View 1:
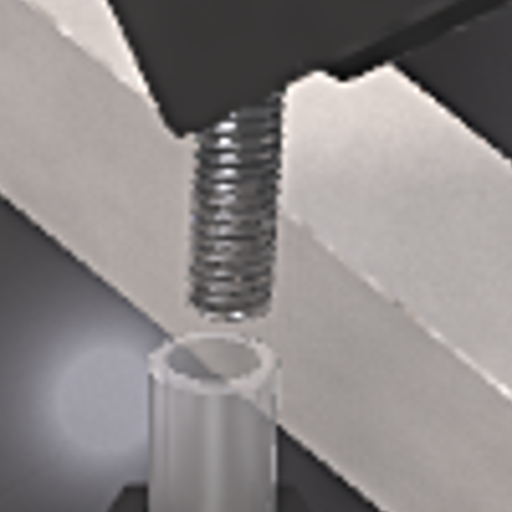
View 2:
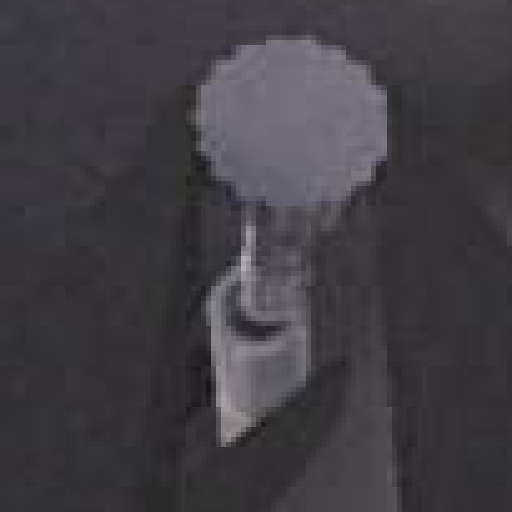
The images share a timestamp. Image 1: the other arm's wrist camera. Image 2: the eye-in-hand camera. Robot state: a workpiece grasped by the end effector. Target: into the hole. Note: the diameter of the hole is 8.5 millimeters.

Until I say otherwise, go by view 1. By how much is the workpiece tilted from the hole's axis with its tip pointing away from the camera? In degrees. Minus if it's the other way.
-3

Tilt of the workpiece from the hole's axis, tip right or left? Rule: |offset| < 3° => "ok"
ok

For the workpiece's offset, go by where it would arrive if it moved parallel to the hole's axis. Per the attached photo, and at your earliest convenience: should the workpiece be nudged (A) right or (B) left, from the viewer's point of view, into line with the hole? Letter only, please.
B

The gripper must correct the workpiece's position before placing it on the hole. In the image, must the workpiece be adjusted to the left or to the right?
To the left

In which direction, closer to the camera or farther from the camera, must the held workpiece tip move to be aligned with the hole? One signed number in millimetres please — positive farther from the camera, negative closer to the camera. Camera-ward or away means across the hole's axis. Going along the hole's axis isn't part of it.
-0.9
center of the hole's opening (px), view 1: x=213, y=359
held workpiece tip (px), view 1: x=228, y=305
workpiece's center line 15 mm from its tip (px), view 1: x=237, y=144
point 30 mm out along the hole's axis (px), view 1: x=218, y=35
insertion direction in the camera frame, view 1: [-0.01, 0.90, 0.44]
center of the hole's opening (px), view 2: x=259, y=307
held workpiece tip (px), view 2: x=271, y=292
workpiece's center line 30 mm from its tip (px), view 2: x=287, y=165
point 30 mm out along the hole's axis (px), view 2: x=255, y=186
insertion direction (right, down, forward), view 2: [0.01, 0.60, 0.80]
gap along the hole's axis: 5.0 mm
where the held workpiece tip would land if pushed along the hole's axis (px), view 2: x=271, y=310
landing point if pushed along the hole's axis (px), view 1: x=227, y=355

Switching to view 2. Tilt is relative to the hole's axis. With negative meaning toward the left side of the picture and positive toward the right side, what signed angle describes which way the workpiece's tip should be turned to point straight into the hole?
+3°

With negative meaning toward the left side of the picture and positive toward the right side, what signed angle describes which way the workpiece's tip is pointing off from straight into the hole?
-3°

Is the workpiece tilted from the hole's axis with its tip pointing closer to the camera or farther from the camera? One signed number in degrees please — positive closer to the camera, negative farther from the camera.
0
